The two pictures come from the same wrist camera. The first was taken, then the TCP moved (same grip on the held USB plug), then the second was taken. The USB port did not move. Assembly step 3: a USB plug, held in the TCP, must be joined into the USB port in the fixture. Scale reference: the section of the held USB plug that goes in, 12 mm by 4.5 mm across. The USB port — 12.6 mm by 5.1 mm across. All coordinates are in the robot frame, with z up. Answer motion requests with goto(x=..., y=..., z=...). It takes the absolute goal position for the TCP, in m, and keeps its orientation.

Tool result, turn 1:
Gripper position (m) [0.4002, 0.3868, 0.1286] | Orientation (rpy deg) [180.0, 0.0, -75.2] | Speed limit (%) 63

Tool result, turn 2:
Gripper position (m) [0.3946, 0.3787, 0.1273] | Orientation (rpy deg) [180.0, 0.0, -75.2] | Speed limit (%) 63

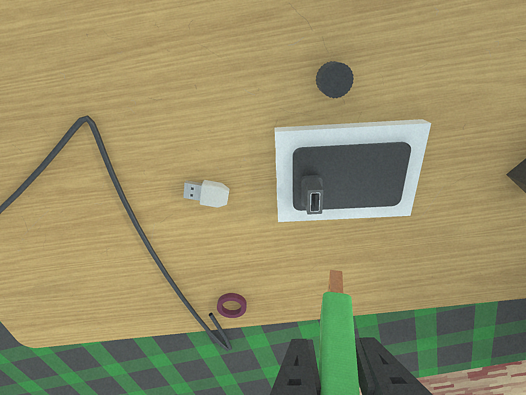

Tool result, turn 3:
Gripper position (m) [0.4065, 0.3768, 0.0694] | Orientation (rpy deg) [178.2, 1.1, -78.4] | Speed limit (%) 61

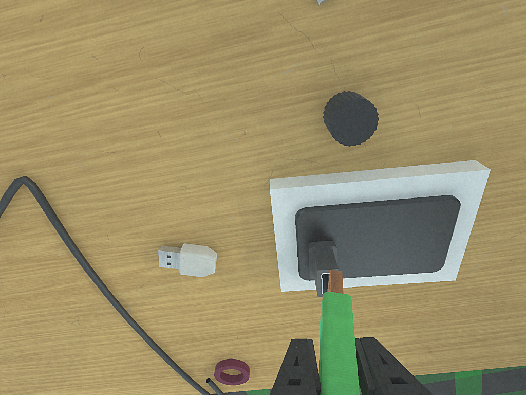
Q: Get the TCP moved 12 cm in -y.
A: goto(x=0.4065, y=0.2568, z=0.0694)
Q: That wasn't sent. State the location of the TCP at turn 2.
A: [0.3946, 0.3787, 0.1273]
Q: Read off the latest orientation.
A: [178.2, 1.1, -78.4]
